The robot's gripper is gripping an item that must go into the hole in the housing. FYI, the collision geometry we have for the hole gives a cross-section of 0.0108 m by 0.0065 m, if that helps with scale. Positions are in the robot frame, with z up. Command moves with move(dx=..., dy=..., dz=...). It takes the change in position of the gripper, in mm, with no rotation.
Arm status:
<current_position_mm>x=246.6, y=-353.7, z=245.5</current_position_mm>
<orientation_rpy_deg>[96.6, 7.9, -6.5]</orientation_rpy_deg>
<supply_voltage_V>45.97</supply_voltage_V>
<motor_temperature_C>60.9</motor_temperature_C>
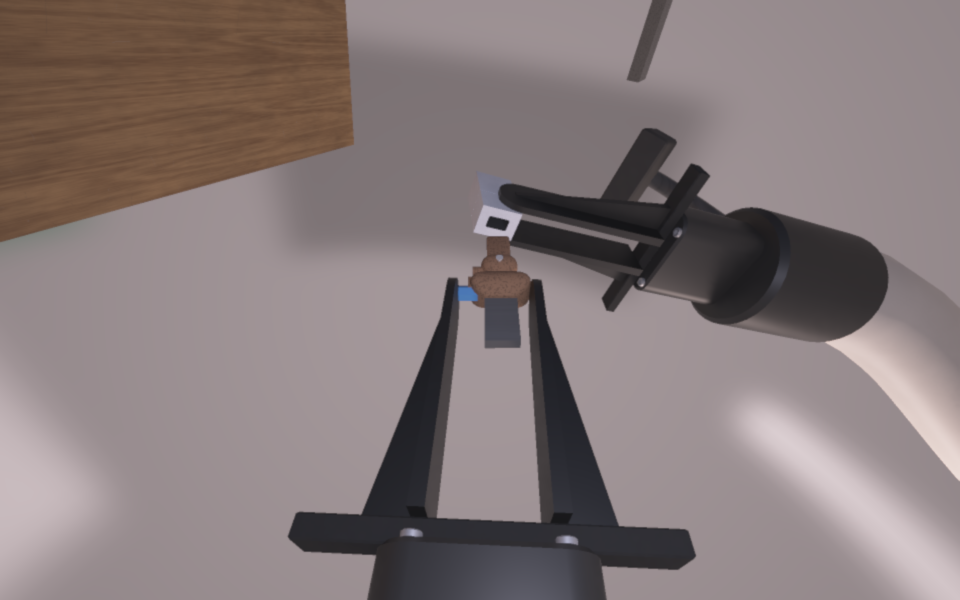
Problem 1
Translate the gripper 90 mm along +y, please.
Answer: move(dx=0.0, dy=90.0, dz=0.0)
